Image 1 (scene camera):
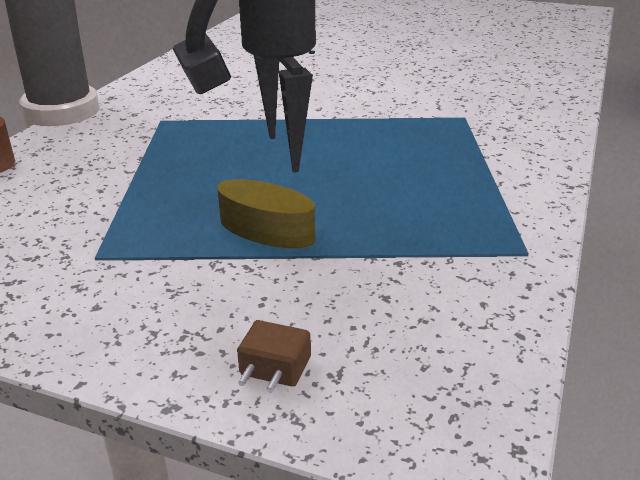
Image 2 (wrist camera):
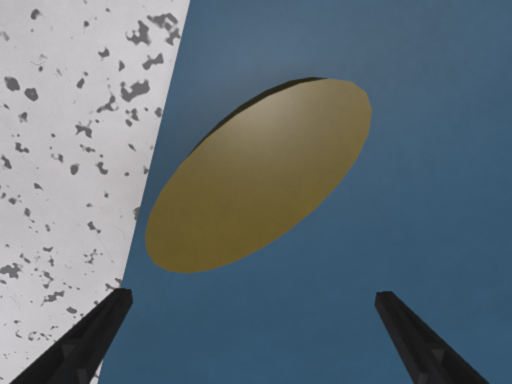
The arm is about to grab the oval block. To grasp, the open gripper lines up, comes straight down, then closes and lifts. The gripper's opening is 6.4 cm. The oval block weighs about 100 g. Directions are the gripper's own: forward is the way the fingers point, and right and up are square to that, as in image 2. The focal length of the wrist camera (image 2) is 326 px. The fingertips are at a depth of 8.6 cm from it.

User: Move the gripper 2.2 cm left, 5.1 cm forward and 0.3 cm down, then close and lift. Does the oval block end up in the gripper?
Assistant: No

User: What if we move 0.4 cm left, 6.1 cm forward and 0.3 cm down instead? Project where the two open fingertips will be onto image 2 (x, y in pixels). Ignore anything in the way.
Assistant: [173, 211] and [317, 213]
